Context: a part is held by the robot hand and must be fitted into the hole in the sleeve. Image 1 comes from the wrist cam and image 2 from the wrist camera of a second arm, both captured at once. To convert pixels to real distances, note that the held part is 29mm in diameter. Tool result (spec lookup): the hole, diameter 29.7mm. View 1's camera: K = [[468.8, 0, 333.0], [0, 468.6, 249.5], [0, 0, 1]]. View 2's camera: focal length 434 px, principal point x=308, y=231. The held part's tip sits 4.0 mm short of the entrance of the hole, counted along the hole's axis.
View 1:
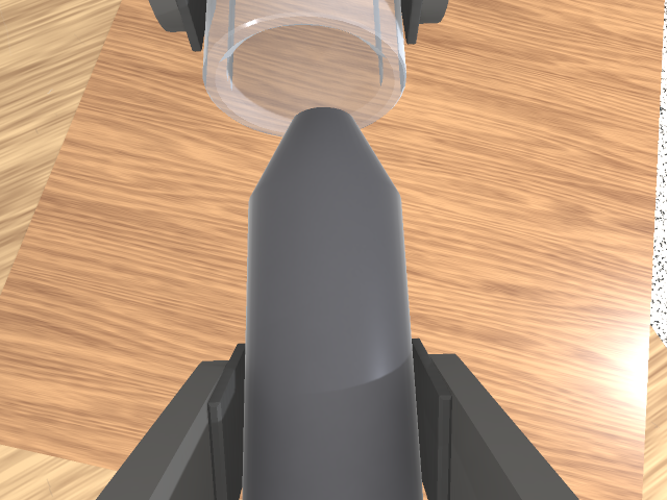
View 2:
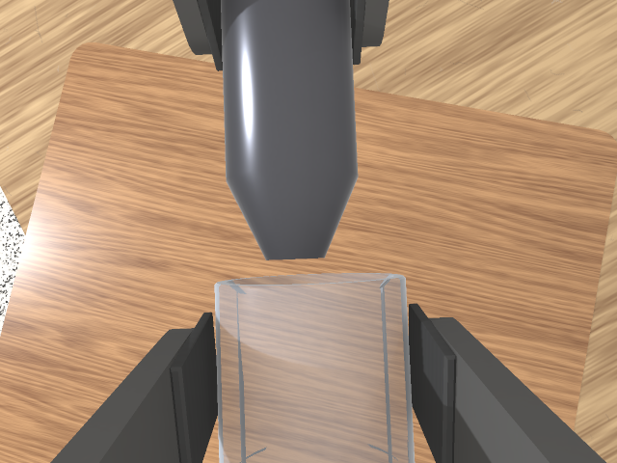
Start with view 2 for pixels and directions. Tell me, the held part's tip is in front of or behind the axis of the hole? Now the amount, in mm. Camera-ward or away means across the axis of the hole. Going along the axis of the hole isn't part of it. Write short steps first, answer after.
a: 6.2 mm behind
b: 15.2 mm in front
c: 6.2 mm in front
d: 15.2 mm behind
View 2: leading end at x=295, y=259, hole at x=309, y=278
View 1: leading end at x=323, y=125, hole at x=305, y=89
Let g be the gap along the axis, d the offset away from view 2's camera, and s the offset to the right in view 2
s ≈ -2.9 mm
In view 2 it looks 4.3 mm out along the axis: 1.0 g + 0.05 d = 4.3
In view 1 it looks 6.7 mm out along the axis: 0.82 g + 0.57 d + 0.04 s = 6.7
Solving: g = 4.0 mm, d = 6.2 mm
So: a
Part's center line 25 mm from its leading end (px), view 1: x=326, y=243
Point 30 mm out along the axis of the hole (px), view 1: x=307, y=239
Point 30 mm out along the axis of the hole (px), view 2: x=304, y=133
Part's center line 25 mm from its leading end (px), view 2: x=291, y=146
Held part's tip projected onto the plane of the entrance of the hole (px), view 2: x=296, y=277
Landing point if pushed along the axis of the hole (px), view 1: x=322, y=107
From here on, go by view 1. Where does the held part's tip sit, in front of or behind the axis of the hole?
Behind
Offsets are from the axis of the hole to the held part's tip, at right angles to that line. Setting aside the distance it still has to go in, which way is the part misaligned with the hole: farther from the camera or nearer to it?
Farther
